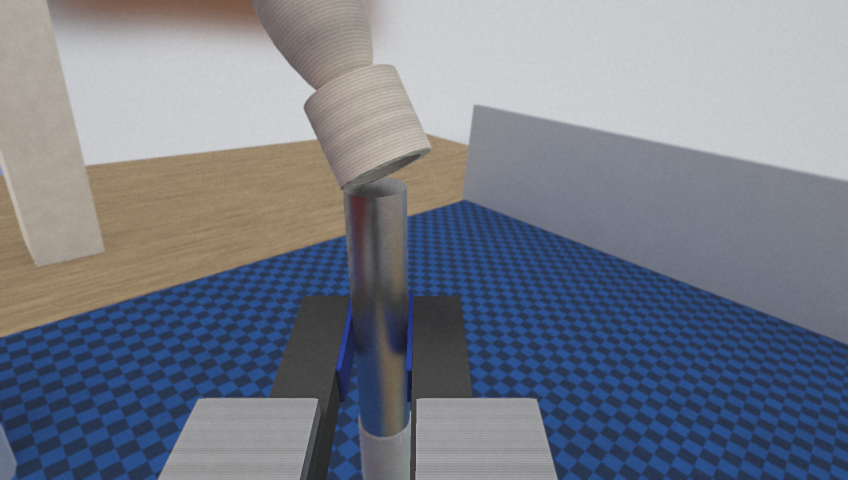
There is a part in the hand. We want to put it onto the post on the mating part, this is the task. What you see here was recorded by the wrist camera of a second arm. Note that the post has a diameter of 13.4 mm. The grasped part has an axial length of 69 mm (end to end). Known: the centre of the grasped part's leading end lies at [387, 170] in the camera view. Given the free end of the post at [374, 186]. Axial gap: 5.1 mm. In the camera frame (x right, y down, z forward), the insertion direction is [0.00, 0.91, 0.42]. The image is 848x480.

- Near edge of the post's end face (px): [374, 197]
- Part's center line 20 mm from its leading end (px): [343, 74]
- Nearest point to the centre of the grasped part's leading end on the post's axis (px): [373, 162]

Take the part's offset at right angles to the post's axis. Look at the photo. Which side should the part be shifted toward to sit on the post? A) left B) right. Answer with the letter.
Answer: A

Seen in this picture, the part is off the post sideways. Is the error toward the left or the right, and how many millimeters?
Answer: Toward the right, 2.6 mm
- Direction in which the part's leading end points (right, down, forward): [0.42, 0.91, 0.05]

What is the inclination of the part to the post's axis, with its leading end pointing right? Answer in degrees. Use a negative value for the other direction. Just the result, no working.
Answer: +22

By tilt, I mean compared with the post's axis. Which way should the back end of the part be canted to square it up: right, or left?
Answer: It should be canted right.

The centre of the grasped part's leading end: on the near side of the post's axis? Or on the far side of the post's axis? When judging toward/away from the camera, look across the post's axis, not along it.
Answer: Near side

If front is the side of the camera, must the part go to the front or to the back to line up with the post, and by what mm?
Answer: To the back, 5.8 mm.

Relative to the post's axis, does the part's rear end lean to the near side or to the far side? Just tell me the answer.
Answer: Far side
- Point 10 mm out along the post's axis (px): [372, 139]
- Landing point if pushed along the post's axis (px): [387, 195]
